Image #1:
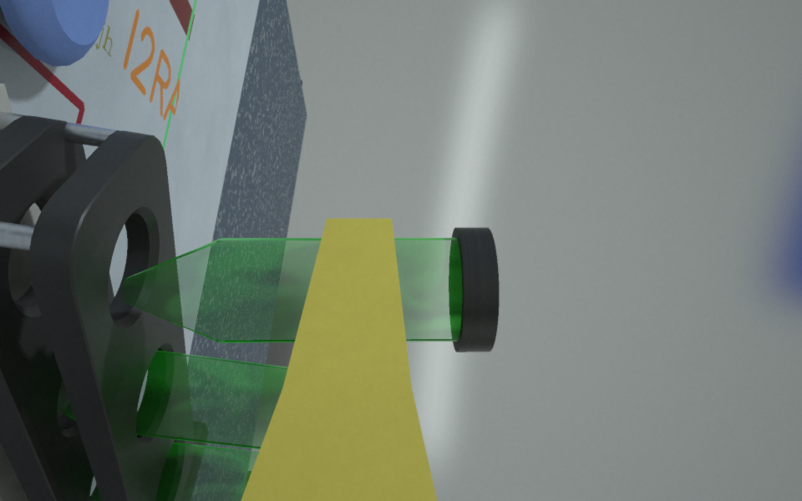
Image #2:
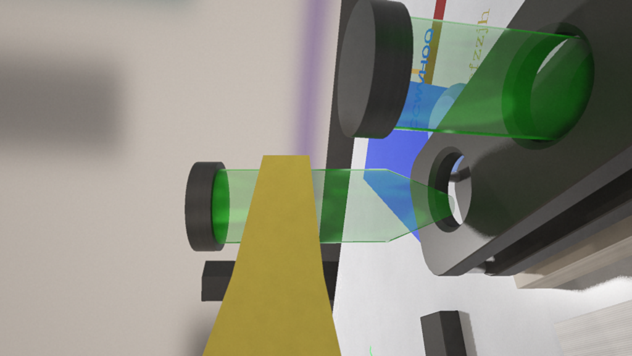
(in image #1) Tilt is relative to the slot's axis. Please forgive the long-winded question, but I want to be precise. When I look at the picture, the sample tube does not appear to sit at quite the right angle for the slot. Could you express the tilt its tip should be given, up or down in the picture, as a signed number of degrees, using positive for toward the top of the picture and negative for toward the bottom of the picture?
+8°
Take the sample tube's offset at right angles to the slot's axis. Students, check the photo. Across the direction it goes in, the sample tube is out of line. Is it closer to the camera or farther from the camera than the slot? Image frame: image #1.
Closer
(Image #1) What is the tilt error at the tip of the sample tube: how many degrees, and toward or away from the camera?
5° away from the camera
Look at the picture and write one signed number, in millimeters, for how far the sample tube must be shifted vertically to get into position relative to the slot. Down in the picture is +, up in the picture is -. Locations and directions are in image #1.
-5.9 mm
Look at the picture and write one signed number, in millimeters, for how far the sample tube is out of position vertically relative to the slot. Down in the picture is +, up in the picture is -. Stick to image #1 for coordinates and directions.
+5.9 mm
